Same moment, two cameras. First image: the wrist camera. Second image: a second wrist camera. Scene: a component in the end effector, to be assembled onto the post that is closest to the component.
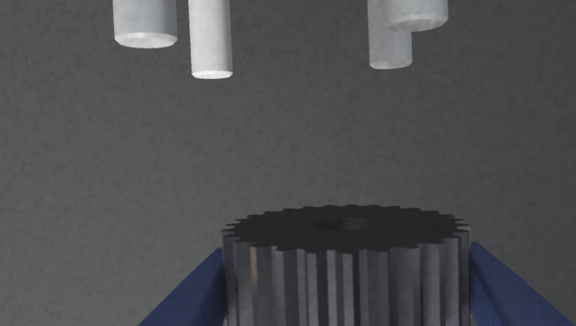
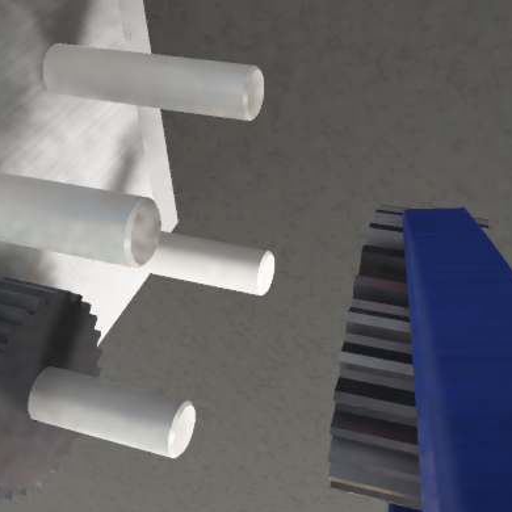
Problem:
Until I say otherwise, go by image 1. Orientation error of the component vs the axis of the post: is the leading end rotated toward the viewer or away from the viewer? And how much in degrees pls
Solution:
toward, 2 degrees
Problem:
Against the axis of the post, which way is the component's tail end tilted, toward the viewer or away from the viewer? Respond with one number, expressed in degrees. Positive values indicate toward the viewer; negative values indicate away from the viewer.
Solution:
-2
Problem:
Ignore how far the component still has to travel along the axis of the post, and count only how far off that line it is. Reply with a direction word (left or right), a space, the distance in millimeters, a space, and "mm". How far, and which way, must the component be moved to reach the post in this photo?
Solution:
right 12.8 mm
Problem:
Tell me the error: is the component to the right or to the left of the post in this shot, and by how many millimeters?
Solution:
To the left, 12.8 millimeters
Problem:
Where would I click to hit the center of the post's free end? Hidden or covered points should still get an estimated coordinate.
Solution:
[415, 25]
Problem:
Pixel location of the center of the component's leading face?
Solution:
[343, 223]
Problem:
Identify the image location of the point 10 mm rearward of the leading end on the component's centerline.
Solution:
[344, 282]
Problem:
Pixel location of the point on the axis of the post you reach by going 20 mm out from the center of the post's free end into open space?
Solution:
[419, 149]
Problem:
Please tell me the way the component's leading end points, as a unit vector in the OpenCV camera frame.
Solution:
[-0.03, -1.00, -0.07]
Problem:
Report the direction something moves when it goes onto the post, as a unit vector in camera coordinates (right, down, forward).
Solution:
[-0.04, -1.00, -0.03]
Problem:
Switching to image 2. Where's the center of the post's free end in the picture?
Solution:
[146, 233]
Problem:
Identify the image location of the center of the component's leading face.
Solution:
[360, 344]
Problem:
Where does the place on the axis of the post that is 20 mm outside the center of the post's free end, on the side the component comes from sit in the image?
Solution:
[279, 258]
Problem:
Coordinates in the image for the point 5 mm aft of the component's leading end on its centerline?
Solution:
[395, 350]
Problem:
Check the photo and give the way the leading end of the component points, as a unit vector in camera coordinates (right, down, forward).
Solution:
[-0.96, -0.15, 0.23]
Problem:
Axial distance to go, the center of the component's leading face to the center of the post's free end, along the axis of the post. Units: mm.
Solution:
31.7 mm
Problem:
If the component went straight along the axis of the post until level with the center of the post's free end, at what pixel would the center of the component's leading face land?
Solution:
[158, 300]
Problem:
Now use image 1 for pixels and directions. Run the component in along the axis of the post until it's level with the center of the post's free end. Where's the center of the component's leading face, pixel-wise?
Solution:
[335, 30]
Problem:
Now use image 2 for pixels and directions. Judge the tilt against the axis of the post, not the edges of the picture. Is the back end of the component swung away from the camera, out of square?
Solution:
Yes
